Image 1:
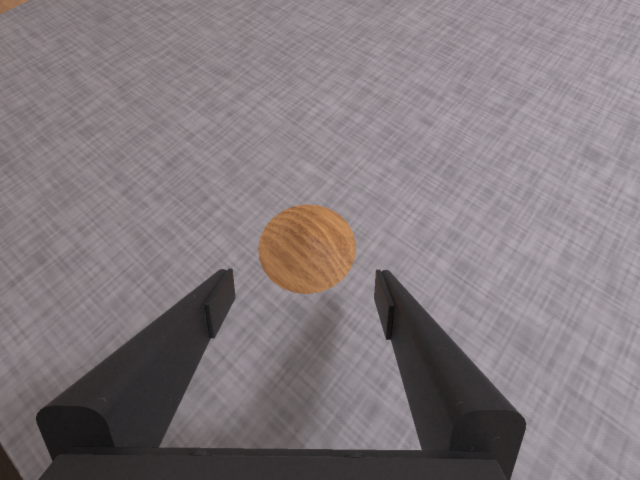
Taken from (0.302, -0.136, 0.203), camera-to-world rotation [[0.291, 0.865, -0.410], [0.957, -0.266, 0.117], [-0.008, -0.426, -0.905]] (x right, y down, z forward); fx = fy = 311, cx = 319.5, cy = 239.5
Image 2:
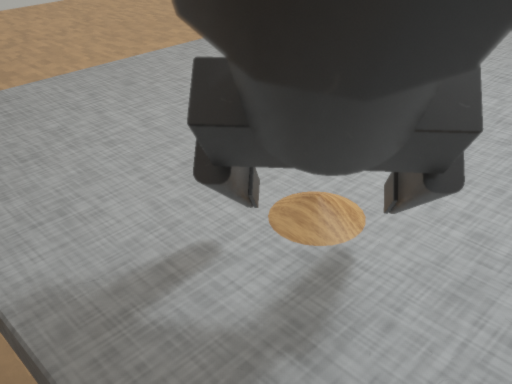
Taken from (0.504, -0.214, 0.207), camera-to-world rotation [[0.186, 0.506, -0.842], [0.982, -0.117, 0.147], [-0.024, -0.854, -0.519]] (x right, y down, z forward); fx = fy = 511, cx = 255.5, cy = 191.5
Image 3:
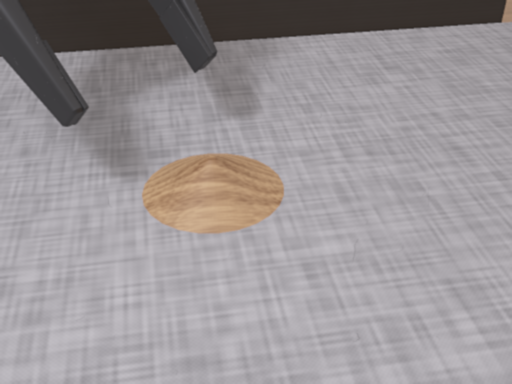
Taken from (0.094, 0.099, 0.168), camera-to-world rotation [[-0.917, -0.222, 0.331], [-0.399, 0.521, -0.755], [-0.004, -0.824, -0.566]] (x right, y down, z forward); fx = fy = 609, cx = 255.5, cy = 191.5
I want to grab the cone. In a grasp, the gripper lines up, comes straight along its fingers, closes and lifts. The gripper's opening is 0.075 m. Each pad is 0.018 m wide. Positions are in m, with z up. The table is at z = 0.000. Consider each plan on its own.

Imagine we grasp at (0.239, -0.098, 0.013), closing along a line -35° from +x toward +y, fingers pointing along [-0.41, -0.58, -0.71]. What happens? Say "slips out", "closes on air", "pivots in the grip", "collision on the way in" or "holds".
closes on air

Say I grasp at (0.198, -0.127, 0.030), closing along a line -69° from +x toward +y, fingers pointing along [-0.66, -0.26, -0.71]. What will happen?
The fingers miss it, and close on air.
